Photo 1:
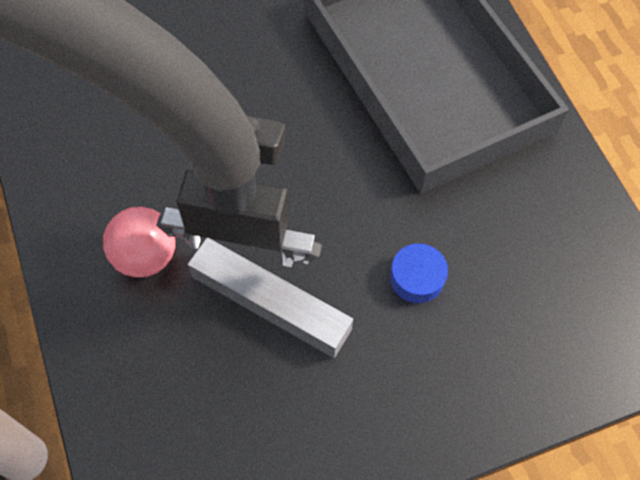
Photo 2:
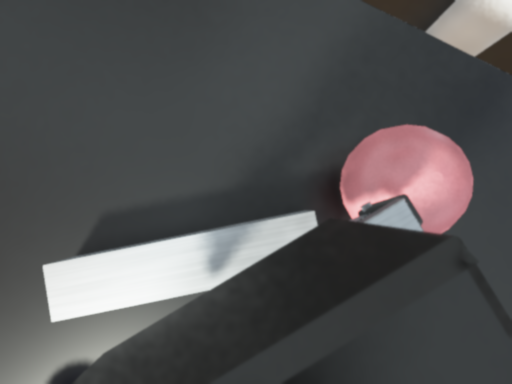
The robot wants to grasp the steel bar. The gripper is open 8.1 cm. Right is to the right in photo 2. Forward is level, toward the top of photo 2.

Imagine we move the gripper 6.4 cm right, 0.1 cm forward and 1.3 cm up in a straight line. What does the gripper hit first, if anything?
Nothing
